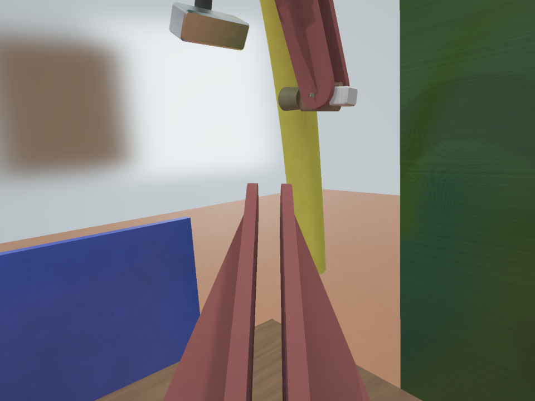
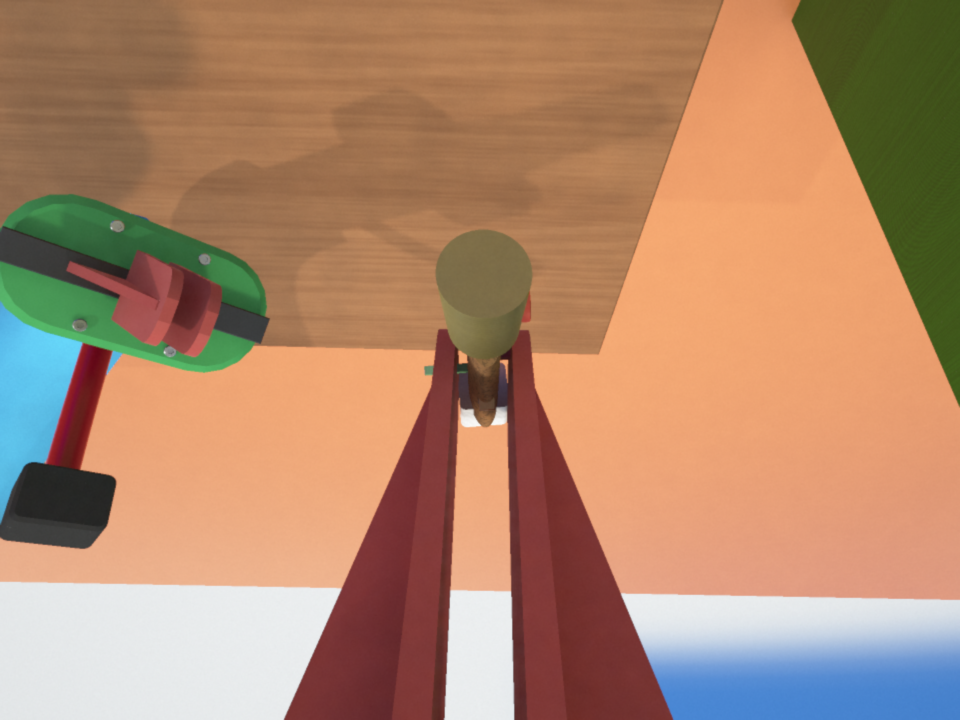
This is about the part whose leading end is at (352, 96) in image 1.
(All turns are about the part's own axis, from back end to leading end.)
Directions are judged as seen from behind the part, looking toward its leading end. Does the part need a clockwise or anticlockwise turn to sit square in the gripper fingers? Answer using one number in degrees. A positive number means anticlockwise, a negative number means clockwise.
-5.4
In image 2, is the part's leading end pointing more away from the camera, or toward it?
away
